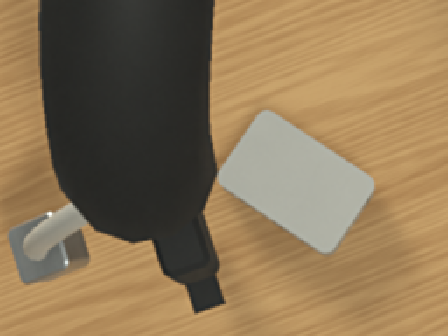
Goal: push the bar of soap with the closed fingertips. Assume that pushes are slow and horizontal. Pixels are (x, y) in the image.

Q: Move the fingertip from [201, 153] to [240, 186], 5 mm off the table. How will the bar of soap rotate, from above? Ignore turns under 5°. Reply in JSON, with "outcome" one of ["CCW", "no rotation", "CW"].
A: {"outcome": "CCW"}
